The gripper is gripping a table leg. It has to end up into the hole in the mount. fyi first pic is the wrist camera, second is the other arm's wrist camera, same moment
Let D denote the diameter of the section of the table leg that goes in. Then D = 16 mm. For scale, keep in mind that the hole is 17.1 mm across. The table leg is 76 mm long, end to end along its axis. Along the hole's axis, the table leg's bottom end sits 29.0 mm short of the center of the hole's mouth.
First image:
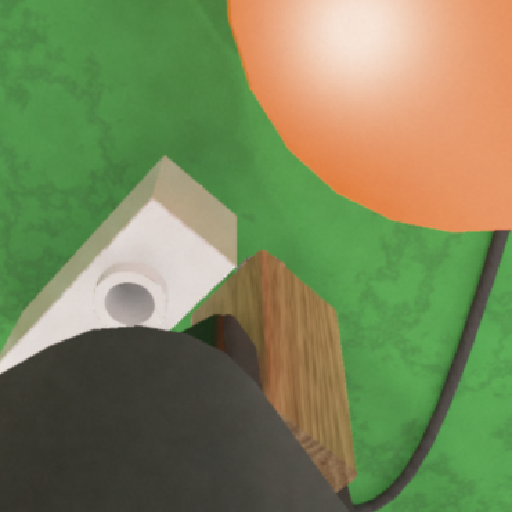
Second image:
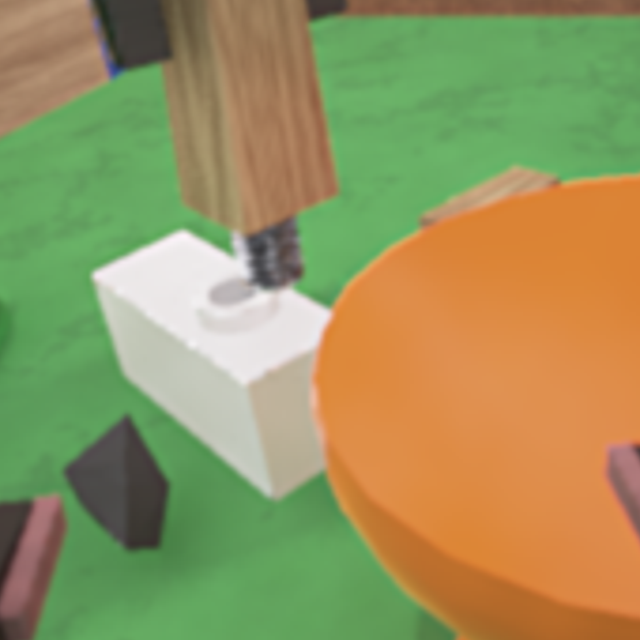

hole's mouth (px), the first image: x=129, y=304
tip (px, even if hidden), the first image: x=262, y=277
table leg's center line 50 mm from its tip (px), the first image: x=266, y=386
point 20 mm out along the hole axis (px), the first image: x=120, y=337
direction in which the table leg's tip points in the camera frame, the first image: [0.02, -0.44, 0.90]
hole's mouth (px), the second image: x=234, y=291
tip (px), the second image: x=273, y=278
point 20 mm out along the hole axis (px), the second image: x=220, y=231
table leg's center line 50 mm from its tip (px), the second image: x=238, y=72
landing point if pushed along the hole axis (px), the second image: x=293, y=376
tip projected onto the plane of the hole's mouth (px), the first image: x=258, y=233

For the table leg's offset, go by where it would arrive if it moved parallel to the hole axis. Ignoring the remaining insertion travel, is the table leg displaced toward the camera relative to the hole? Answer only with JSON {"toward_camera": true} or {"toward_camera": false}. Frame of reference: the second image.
{"toward_camera": true}

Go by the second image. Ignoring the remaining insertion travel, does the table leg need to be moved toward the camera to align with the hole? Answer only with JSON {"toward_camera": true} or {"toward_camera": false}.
{"toward_camera": false}

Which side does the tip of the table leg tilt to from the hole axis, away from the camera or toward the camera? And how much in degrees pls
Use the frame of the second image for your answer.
0°

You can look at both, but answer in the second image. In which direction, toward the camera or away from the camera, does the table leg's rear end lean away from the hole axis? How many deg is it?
0°

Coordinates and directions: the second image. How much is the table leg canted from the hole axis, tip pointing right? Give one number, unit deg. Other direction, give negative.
-2

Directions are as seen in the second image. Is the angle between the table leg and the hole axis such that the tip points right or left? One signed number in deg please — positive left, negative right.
2

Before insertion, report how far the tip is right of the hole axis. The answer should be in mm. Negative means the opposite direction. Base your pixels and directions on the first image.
39.3

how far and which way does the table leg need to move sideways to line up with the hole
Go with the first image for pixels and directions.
39.3 mm left

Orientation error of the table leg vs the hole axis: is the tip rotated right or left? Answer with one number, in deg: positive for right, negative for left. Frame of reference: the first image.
1
